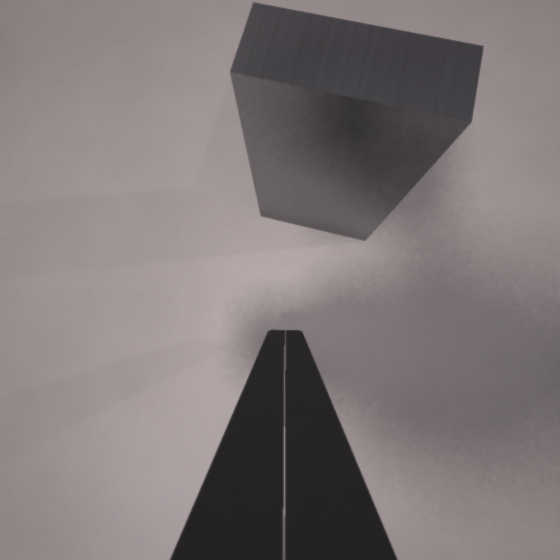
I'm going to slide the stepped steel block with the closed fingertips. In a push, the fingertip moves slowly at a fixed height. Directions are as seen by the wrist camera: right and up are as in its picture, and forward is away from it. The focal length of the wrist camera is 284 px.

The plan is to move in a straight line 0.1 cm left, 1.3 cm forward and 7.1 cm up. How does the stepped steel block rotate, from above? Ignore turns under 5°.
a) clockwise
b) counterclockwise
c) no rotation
a

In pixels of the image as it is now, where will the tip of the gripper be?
[282, 148]

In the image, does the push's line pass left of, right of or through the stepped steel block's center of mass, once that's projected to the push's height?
Left of it
